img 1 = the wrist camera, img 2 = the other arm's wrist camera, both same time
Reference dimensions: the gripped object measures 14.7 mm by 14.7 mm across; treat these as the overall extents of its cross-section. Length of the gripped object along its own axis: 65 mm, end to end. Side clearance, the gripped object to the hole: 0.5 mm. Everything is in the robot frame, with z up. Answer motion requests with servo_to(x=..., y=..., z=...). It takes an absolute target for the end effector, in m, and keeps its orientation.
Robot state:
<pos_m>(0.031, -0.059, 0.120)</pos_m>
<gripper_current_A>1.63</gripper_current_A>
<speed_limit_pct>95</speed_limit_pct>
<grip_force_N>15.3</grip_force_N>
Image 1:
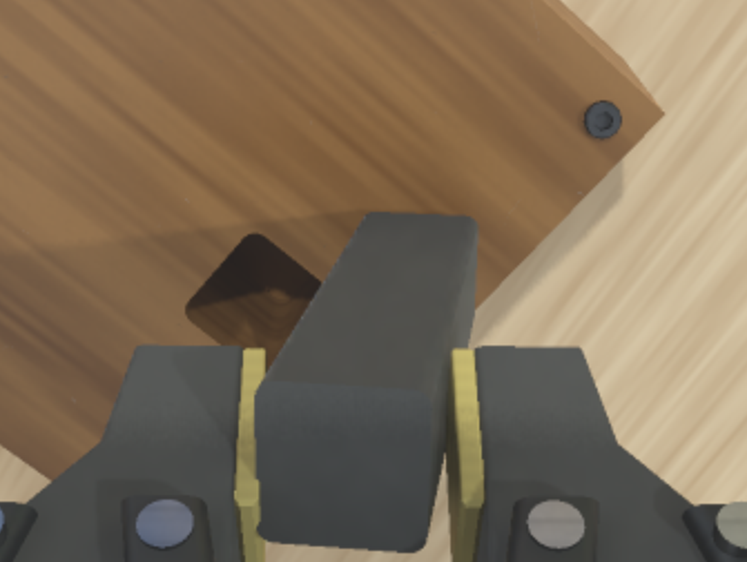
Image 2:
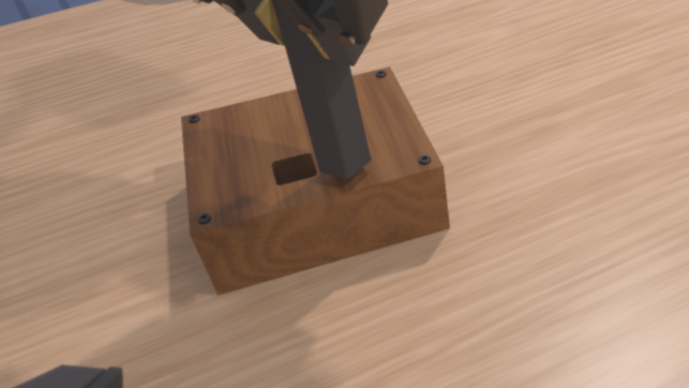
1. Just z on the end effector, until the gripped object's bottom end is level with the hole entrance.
servo_to(x=0.031, y=-0.059, z=0.116)
